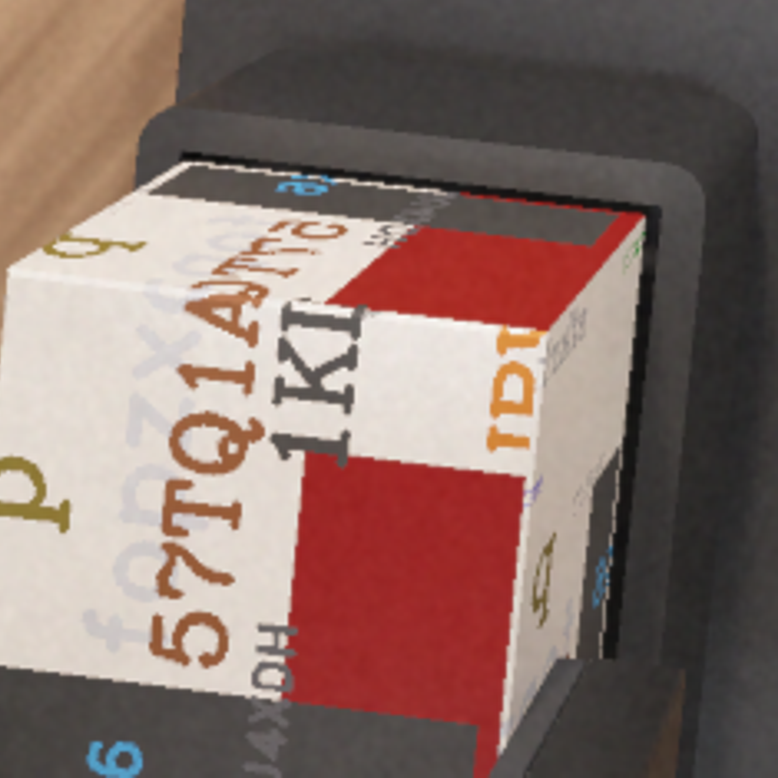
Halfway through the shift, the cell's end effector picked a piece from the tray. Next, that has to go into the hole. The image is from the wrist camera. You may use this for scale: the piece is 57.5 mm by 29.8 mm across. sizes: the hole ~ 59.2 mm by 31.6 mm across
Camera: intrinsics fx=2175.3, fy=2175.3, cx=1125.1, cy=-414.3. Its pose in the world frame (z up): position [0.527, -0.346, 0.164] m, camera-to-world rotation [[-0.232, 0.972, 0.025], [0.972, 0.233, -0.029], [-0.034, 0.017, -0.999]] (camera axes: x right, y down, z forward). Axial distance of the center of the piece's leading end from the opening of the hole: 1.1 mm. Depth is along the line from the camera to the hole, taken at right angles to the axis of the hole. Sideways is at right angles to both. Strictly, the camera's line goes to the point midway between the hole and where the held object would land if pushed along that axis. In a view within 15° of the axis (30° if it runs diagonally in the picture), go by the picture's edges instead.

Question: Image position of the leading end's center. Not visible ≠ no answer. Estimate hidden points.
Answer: (372, 629)
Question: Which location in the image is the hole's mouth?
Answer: (375, 631)
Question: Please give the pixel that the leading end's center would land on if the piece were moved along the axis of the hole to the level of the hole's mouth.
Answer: (379, 620)
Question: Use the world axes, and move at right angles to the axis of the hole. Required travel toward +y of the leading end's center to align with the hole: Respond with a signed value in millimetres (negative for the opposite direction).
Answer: 0
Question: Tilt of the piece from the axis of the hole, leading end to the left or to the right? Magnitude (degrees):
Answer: 0 degrees
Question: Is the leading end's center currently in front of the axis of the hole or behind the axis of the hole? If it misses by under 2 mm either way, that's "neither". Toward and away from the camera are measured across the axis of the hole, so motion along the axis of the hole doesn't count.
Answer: neither
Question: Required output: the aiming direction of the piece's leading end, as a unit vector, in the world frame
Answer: [0.00, 0.00, -1.00]
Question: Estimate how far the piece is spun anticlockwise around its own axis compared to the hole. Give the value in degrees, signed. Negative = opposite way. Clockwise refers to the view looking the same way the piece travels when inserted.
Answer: 0
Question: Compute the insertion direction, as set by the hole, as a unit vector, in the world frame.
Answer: [0.00, 0.00, -1.00]
